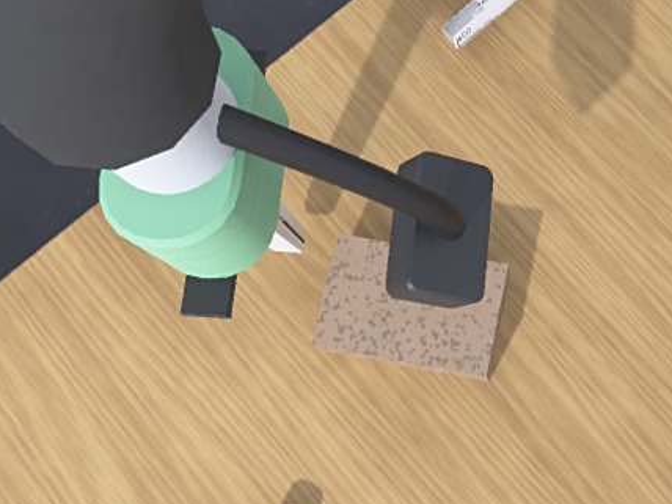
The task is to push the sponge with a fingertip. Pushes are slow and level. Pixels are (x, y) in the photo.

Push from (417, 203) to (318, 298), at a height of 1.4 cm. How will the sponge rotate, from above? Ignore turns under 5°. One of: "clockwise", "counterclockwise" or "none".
counterclockwise
